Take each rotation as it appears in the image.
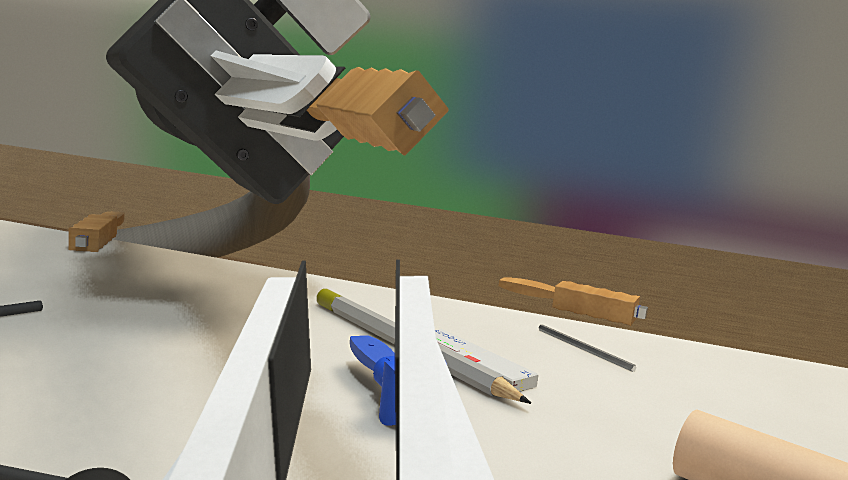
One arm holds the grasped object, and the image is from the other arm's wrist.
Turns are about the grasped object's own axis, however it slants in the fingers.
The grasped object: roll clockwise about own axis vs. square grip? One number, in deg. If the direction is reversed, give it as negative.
2

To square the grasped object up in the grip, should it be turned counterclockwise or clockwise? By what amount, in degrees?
counterclockwise, 2 degrees
